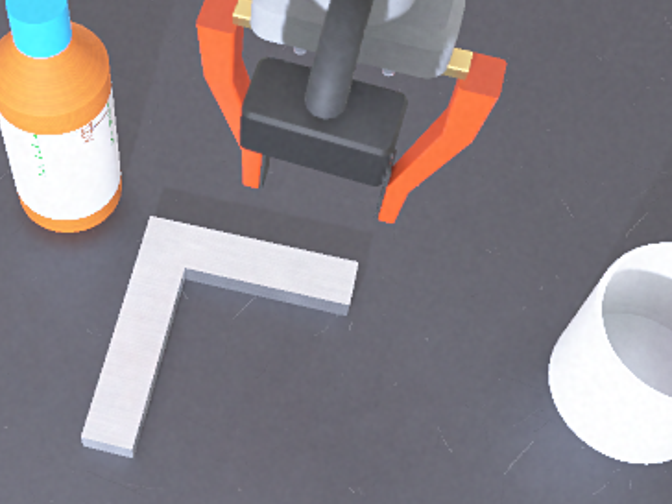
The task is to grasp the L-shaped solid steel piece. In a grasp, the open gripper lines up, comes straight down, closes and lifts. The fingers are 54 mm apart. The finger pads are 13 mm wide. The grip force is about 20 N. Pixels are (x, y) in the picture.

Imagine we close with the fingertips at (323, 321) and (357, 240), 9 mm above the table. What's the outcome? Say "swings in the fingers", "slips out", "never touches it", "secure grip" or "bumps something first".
swings in the fingers
